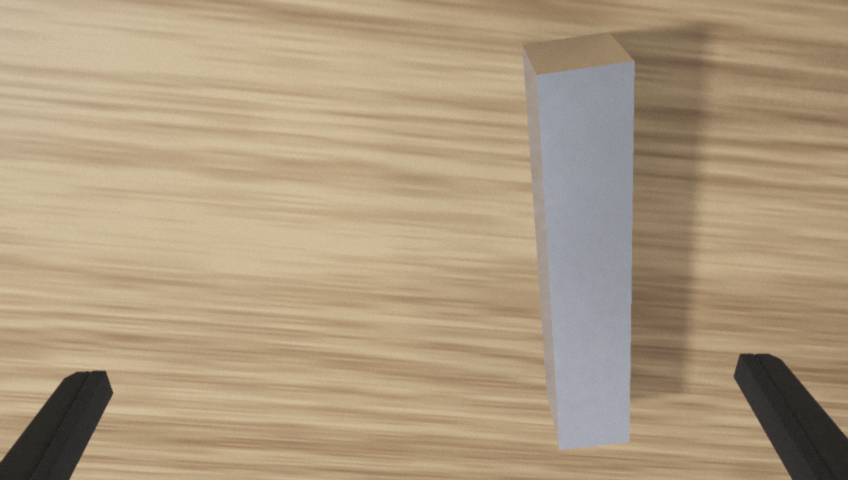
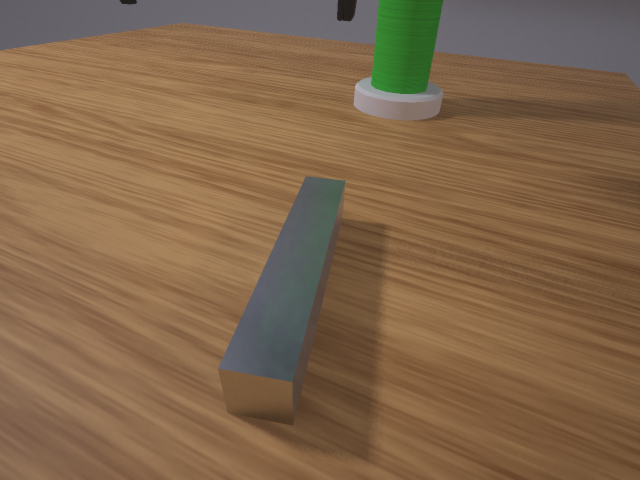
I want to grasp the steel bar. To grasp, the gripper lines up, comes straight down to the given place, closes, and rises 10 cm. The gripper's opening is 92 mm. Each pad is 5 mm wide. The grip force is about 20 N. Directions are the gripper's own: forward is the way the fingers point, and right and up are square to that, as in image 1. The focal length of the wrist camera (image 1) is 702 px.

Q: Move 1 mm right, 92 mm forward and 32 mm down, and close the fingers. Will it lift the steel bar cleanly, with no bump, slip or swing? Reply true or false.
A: false

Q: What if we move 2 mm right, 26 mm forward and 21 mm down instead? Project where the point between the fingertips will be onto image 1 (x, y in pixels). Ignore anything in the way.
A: (432, 362)

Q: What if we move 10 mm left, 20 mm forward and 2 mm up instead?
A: (365, 286)
